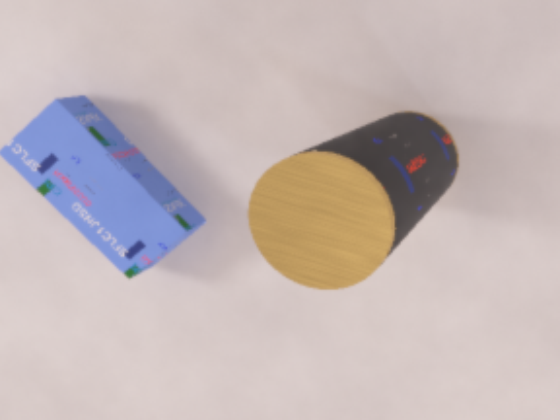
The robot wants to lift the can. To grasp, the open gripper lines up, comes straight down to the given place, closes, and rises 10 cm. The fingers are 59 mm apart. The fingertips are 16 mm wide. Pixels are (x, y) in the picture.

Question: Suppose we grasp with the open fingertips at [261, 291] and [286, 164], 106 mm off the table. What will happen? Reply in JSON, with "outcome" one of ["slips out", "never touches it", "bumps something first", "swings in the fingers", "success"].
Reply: {"outcome": "bumps something first"}
